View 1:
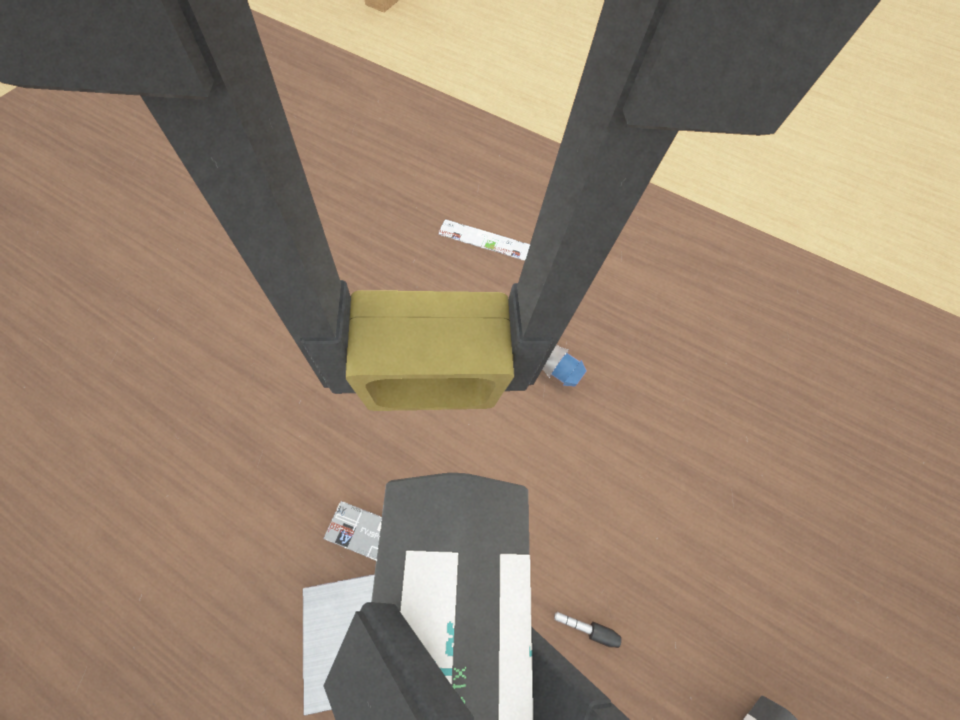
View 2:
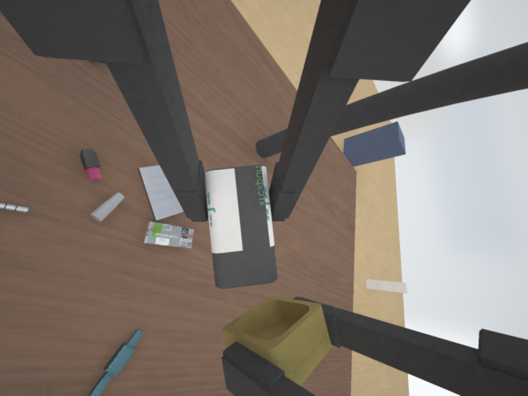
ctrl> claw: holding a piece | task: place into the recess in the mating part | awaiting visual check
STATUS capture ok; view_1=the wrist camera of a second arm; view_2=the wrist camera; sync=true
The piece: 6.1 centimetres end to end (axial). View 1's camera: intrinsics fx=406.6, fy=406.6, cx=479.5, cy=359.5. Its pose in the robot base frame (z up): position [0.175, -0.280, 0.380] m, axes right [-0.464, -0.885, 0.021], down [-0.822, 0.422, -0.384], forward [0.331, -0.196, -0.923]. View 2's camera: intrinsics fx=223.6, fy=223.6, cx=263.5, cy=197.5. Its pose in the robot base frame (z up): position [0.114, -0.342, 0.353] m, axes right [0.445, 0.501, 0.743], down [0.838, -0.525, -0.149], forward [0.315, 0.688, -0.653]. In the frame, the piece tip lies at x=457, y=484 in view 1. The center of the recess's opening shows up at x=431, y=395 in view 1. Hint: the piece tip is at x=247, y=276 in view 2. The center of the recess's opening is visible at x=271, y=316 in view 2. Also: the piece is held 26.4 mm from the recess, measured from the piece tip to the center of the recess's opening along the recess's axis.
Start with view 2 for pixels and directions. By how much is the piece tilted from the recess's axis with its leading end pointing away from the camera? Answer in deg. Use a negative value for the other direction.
2
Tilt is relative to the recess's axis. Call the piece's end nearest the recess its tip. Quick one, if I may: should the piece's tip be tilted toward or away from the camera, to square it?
Toward
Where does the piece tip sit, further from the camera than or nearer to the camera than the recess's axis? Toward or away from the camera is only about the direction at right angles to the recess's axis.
Nearer
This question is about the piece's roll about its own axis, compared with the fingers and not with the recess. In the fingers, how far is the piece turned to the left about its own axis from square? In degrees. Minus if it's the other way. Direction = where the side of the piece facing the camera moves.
4
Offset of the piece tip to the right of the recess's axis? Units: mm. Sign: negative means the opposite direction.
-8
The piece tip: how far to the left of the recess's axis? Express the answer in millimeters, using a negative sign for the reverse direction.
8
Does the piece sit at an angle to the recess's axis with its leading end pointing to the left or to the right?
Left
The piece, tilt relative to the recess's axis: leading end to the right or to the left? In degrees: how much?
8° left
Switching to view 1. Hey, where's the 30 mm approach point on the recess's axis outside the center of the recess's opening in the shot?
x=432, y=498
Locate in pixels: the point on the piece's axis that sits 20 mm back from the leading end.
x=453, y=559
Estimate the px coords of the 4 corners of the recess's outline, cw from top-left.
x=360, y=379, x=500, y=377, x=484, y=406, x=378, y=408
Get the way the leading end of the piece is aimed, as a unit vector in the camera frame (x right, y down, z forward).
[0.03, -0.90, 0.43]
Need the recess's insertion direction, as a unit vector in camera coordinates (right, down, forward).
[-0.04, -0.95, 0.32]
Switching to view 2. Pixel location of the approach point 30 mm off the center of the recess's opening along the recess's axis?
x=259, y=265
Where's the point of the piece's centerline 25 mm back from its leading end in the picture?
x=243, y=232
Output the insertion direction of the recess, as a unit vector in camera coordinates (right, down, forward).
[0.24, 0.97, -0.05]
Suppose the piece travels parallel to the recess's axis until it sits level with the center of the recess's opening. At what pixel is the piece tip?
x=258, y=322
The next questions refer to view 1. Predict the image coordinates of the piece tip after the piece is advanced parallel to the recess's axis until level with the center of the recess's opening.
x=455, y=397
